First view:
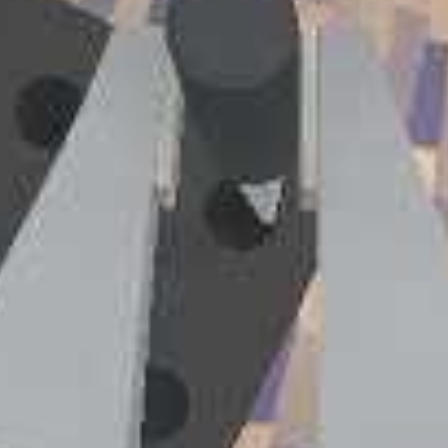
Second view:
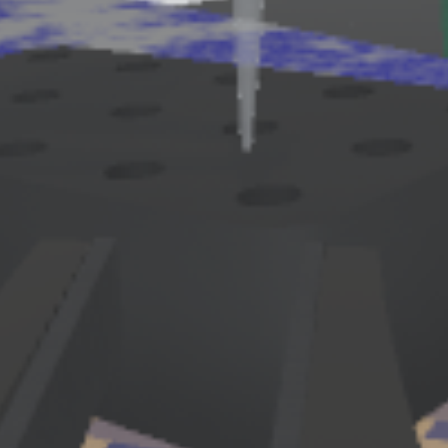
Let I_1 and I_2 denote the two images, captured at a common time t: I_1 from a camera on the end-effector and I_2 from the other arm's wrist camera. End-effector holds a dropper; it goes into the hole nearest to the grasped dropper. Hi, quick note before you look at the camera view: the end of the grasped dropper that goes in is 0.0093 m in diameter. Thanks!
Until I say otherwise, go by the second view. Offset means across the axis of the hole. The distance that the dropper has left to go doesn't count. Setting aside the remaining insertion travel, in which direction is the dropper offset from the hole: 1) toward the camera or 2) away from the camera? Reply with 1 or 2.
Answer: 1

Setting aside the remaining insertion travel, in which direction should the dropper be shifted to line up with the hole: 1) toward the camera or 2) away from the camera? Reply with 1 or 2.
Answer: 2

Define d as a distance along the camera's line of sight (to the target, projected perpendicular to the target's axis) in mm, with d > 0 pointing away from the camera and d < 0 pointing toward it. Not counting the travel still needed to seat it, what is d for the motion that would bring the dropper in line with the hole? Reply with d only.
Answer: 1.8

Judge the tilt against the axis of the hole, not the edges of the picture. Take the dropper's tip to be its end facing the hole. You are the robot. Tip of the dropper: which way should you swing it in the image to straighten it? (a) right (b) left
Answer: a

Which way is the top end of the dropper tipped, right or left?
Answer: It's tipped right.

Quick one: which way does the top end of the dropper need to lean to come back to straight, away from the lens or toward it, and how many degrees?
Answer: Toward the lens, 11°

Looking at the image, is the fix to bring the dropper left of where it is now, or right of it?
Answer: The fix is to bring it right.

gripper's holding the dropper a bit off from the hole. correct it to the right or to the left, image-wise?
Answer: to the right
